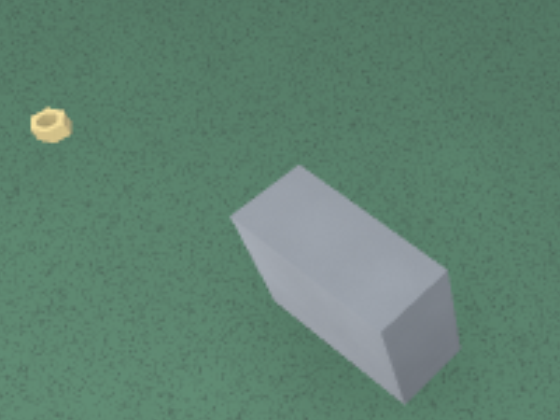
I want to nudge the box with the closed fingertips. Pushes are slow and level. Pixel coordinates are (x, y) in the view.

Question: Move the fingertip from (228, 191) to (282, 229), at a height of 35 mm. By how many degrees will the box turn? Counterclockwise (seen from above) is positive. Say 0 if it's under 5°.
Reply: 0
